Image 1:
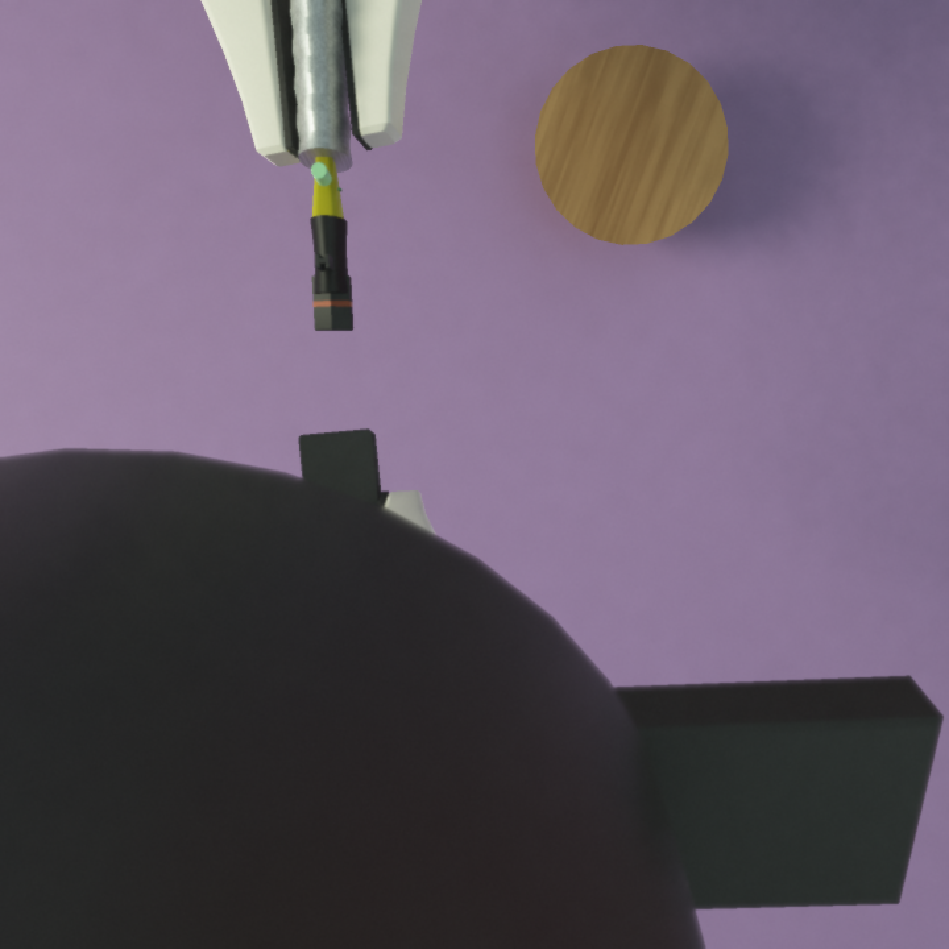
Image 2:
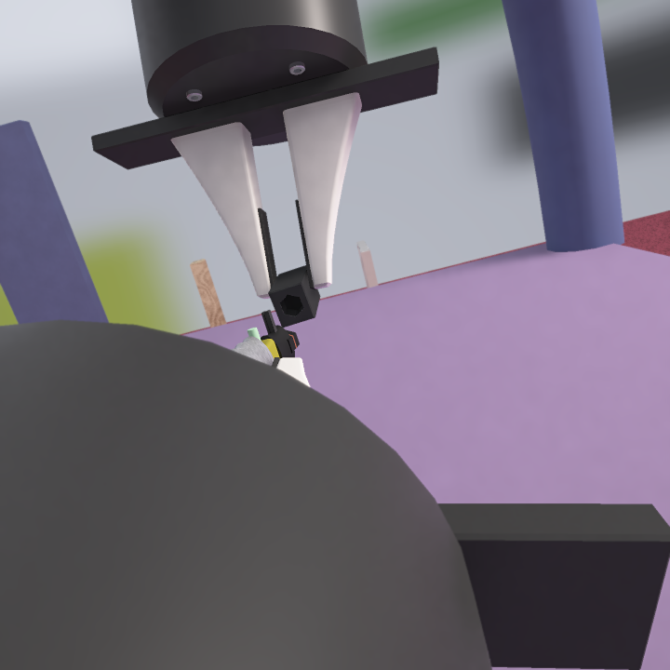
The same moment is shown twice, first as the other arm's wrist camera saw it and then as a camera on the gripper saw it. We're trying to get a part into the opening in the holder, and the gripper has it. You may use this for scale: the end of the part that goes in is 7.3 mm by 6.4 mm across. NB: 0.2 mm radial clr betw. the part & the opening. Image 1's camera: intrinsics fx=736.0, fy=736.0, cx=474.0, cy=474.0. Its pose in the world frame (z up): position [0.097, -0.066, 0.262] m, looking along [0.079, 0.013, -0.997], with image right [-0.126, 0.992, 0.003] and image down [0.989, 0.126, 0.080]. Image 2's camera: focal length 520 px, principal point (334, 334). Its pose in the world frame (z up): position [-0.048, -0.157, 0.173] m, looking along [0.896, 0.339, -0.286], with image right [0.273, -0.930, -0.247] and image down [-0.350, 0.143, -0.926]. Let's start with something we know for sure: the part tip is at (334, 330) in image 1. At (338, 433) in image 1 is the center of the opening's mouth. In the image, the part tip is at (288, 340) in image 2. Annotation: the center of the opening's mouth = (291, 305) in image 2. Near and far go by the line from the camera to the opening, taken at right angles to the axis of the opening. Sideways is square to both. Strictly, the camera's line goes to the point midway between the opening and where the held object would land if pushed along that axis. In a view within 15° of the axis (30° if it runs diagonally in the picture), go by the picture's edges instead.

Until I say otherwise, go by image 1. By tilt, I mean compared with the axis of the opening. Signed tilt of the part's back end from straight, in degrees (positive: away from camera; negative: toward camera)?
-9°
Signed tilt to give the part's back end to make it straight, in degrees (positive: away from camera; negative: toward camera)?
+9°
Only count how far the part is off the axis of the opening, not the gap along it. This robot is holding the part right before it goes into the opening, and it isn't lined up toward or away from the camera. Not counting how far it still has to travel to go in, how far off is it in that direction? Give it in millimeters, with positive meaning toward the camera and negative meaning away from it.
-4.7 mm
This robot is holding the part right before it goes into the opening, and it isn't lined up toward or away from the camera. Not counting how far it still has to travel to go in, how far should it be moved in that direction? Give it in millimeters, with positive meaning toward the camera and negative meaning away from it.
+4.7 mm
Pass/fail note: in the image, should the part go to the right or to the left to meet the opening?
To the left
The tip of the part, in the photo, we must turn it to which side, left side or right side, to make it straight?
right
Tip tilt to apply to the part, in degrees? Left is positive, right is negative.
-3°
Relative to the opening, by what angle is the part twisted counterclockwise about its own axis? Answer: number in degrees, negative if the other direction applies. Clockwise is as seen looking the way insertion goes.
-1
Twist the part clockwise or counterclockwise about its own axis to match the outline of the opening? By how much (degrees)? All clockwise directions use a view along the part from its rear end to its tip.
1° counterclockwise
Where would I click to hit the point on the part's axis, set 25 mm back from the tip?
(326, 180)
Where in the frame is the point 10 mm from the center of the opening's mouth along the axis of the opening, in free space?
(332, 374)
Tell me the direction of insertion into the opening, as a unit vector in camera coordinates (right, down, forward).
[0.10, 1.00, 0.02]
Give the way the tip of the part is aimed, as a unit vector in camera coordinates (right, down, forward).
[0.02, 0.99, 0.17]
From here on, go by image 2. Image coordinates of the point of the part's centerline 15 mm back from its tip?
(274, 354)
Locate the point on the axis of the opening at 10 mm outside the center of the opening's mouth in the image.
(287, 316)
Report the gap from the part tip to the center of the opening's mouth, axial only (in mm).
18.3
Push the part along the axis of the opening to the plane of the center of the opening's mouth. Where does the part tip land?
(295, 319)
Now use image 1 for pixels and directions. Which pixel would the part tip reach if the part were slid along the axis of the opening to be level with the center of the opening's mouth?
(344, 434)
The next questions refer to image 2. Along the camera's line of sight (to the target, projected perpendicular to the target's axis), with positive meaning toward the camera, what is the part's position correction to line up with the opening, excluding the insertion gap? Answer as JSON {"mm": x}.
{"mm": 4.1}
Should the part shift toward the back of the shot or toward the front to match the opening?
Toward the front
